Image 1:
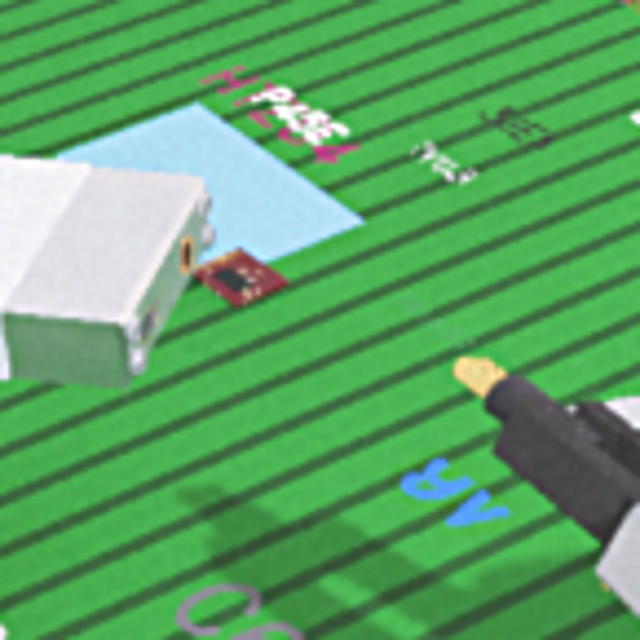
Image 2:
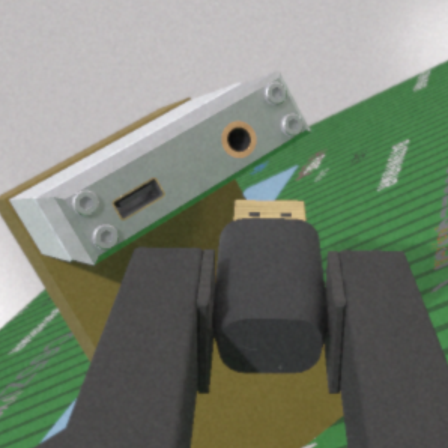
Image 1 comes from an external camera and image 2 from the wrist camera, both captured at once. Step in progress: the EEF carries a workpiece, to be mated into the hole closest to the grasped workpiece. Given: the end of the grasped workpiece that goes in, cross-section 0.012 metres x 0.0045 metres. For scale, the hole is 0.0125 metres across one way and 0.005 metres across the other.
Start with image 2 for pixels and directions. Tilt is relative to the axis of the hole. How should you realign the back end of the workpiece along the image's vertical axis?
Tilt it up
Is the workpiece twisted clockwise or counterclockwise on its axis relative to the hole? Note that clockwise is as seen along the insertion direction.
Clockwise
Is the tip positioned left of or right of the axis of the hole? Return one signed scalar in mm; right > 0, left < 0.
+1.9
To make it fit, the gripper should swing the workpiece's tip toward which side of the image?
Left
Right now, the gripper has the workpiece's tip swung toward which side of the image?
Right
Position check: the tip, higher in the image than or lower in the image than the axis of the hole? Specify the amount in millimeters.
3.3 mm lower
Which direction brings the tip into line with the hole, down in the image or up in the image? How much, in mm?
3.3 mm up
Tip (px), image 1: (469, 365)
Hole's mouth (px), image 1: (149, 321)
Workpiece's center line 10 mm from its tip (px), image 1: (497, 388)
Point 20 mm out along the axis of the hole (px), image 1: (225, 328)
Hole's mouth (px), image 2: (138, 198)
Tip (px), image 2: (269, 211)
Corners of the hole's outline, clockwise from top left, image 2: (112, 202), (154, 178), (164, 194), (122, 219)
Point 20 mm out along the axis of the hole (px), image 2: (160, 197)
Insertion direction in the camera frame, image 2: [-0.46, 0.05, 0.89]
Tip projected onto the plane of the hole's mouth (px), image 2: (145, 211)
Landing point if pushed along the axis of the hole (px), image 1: (151, 334)
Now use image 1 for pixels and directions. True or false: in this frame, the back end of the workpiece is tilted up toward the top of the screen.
False
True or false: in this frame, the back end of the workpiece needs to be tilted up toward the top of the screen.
True
